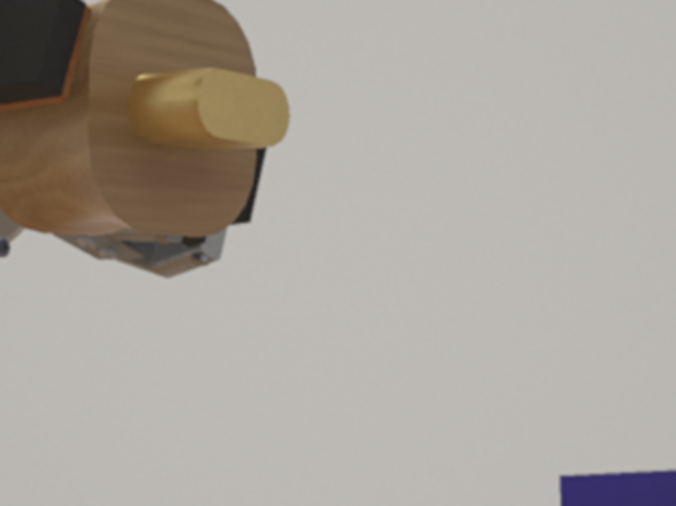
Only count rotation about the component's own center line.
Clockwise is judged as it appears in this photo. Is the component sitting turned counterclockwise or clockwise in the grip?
Counterclockwise

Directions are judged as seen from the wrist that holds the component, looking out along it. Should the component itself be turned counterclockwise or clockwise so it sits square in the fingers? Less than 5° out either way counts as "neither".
Counterclockwise

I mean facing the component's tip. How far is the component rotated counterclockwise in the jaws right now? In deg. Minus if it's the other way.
20.4
